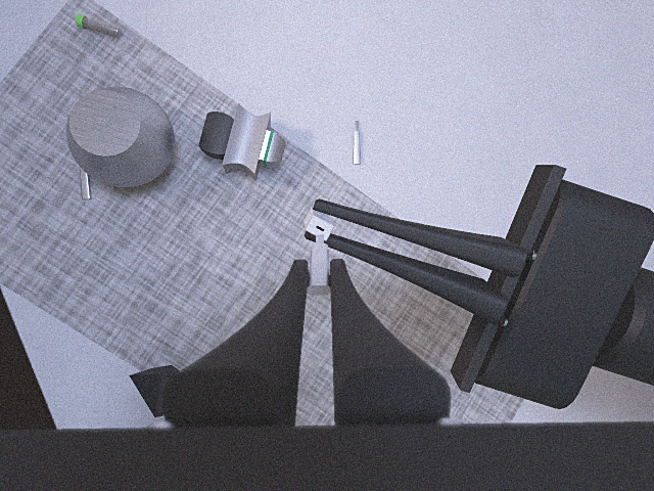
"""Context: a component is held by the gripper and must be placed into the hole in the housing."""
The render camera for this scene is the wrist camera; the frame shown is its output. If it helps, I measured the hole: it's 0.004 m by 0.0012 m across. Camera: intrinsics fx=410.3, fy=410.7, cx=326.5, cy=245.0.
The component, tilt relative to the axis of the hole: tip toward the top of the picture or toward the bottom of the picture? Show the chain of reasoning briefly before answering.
Tip at [319, 235]
30 mm back along its center line: [319, 270]
If it were straight, that would be at [325, 254]
The difference has a component of 16.4 px toward the bottom of the picture
At about 2.58 px/mm, that's 16.4 / 2.58 = 6.4 mm
Its back end leans asin(6.4 / 30) = 12° that way, so its tip points toward the top of the picture
=> Up
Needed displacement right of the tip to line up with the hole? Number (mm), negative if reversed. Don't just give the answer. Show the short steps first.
Tip at [319, 235], hole at [320, 228]
Gap along the axis ≈ 5.5 mm
Pushed straight in, it lands at [319, 232]
Its miss has a component of 1.1 px left
Scale that way ≈ 2.21 px/mm
Offset = 1.1 / 2.21 = 0.5 mm
=> 0.5
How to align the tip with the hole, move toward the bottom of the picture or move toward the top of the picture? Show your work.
Tip at [319, 235], hole at [320, 228]
Gap along the axis ≈ 5.5 mm
Pushed straight in, it lands at [319, 232]
Its miss has a component of 3.9 px toward the bottom of the picture
Scale that way ≈ 2.16 px/mm
Offset = 3.9 / 2.16 = 1.8 mm
=> Up
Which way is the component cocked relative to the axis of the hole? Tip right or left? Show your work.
Tip at [319, 235]
30 mm back along its center line: [319, 270]
If it were straight, that would be at [325, 254]
The difference has a component of 6.3 px left
At about 2.69 px/mm, that's 6.3 / 2.69 = 2.3 mm
Its back end leans asin(2.3 / 30) = 4° that way, so its tip points right
=> Right
